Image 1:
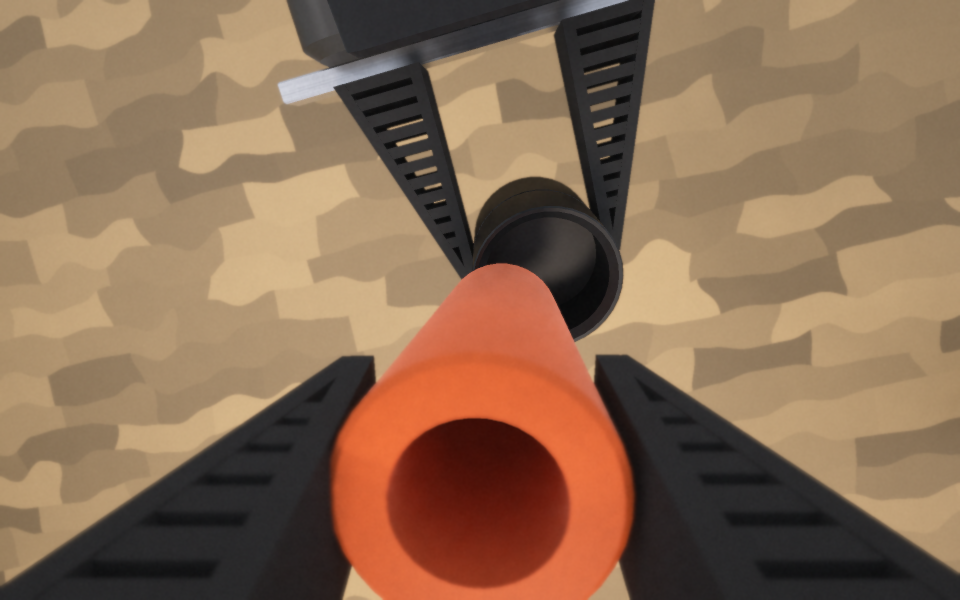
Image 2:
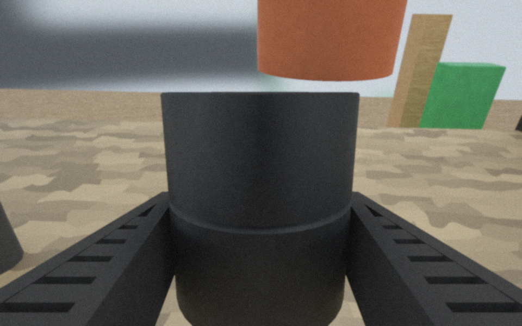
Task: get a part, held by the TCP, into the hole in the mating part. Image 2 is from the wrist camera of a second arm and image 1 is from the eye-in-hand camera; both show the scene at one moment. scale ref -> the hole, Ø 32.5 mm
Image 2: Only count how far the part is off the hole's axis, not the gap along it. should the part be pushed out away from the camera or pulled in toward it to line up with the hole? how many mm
pulled in toward the camera, 6.6 mm
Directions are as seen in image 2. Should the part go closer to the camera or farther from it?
Closer
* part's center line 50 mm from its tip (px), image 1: [493, 380]
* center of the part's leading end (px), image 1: [501, 319]
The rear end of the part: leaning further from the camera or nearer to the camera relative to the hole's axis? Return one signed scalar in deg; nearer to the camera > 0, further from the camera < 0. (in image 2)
14
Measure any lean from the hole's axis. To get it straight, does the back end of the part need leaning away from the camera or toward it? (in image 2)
Away from the camera
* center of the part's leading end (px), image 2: [322, 68]
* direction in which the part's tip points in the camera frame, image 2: [0.00, 0.89, 0.46]
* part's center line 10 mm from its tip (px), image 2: [327, 17]
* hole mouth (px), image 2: [260, 92]
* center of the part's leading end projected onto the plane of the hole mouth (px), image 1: [500, 311]
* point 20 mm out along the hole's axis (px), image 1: [557, 312]
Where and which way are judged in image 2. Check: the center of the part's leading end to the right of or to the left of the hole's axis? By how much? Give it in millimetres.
right, 13.1 mm
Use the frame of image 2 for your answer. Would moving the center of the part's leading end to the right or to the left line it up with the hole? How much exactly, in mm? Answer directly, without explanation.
left, 13.1 mm
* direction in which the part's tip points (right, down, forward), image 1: [0.07, -0.16, 0.99]
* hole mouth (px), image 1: [547, 281]
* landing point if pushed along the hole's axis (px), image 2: [321, 92]
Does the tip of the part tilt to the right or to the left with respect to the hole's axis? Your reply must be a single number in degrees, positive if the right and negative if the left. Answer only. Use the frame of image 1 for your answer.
1
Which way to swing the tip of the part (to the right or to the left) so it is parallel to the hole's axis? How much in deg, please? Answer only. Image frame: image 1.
left, 1°
